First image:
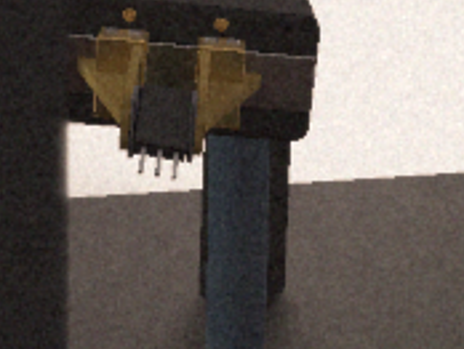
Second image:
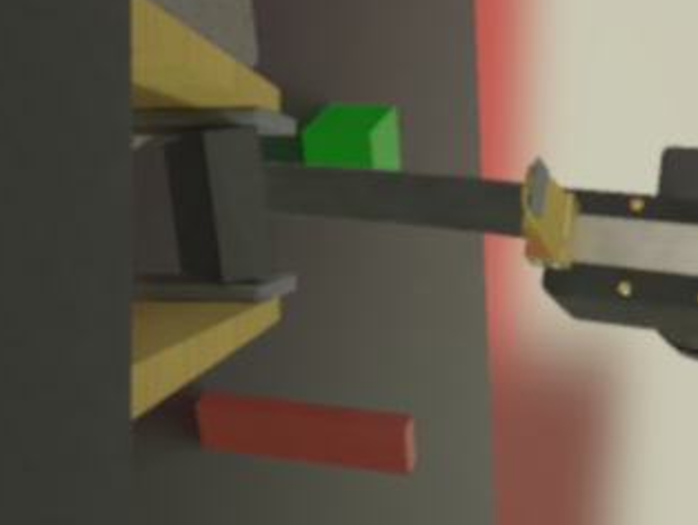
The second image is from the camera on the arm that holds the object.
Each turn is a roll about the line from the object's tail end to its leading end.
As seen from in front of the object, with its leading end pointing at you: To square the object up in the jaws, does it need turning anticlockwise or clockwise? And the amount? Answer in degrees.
anticlockwise, 8°
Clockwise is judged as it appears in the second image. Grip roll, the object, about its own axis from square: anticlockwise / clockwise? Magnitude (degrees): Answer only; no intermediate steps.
anticlockwise, 8°
